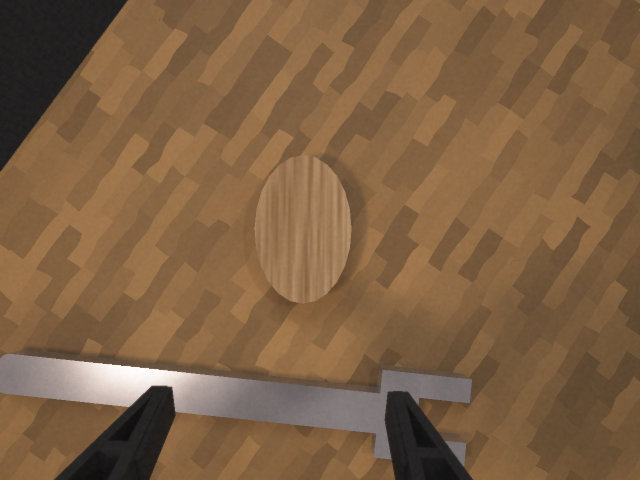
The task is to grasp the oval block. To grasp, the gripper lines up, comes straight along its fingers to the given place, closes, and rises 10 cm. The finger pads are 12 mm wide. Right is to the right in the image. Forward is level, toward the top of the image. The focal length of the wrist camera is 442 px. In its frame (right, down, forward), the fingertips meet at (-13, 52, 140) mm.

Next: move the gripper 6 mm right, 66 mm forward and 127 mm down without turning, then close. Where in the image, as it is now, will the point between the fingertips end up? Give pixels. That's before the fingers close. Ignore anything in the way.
(307, 227)

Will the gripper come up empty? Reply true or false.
false

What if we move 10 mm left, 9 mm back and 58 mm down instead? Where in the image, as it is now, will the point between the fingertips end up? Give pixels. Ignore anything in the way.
(267, 382)

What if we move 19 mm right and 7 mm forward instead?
(339, 381)

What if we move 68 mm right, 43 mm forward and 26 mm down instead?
(463, 265)

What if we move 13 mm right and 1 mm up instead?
(319, 403)
